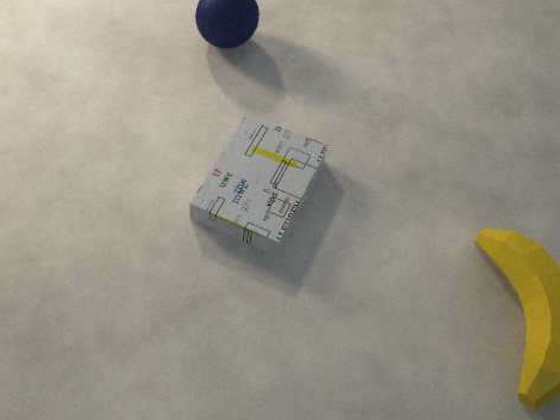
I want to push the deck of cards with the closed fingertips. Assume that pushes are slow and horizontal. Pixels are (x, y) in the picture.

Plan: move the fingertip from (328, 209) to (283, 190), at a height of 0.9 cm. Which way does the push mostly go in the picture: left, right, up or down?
left

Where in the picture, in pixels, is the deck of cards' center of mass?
(260, 181)

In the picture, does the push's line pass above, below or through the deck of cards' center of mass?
Through it

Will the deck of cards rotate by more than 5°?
No
